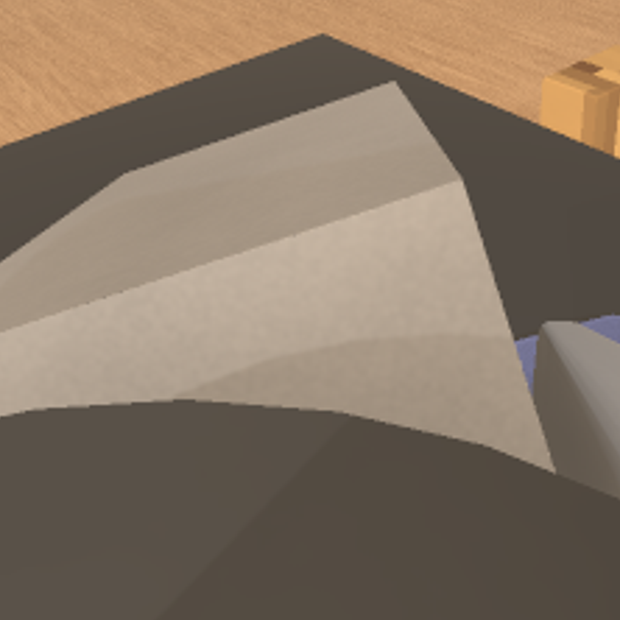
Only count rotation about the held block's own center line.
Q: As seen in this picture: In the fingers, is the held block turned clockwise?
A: no
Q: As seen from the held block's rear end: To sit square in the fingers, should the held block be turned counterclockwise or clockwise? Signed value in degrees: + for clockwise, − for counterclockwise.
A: 19
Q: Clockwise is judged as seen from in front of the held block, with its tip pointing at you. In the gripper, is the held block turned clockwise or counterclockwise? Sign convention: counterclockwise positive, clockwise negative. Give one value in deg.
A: -19
